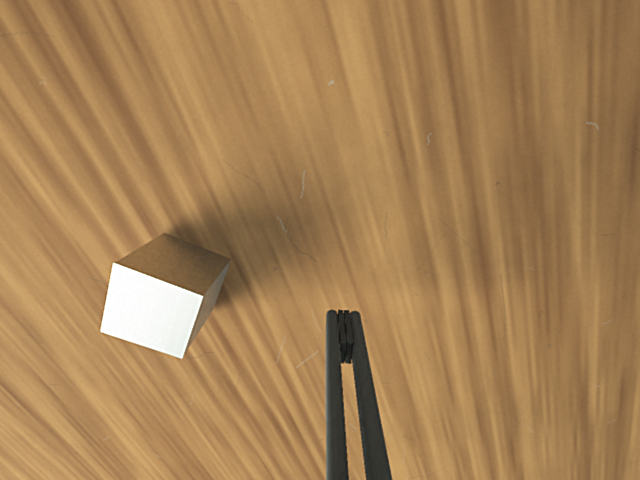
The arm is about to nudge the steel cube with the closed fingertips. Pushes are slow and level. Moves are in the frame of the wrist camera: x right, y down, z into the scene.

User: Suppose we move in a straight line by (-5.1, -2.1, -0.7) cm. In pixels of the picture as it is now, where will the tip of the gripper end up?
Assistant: (205, 268)

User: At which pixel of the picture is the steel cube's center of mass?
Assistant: (172, 291)

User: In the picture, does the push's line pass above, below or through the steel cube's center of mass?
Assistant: Above it

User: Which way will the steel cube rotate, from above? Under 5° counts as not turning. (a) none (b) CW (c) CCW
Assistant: c

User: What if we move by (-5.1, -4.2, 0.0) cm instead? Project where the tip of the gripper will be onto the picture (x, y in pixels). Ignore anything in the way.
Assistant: (213, 210)
